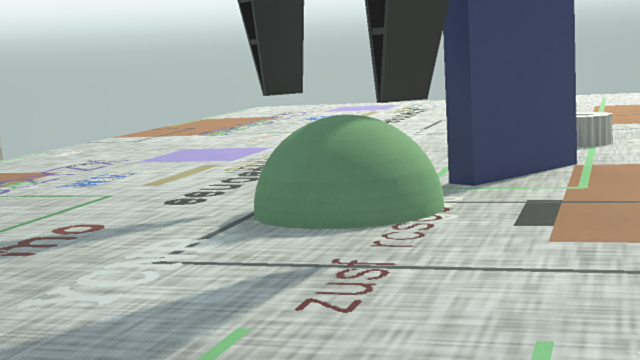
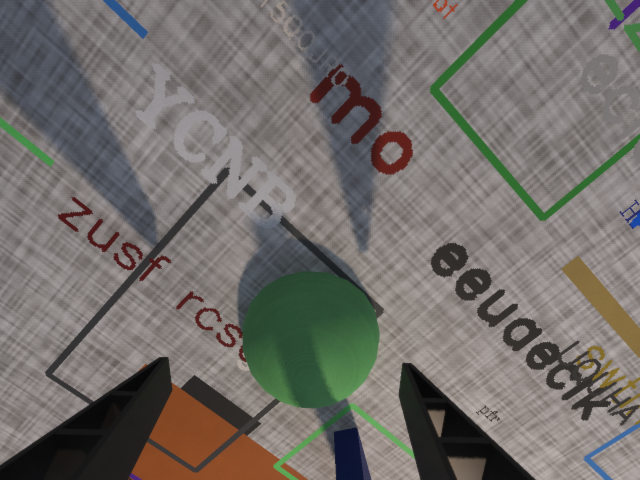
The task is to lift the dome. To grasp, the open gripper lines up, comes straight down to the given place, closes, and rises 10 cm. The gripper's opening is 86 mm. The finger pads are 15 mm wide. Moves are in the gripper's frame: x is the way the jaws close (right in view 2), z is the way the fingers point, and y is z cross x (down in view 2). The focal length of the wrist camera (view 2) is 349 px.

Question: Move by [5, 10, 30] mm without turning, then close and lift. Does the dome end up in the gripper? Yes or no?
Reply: Yes
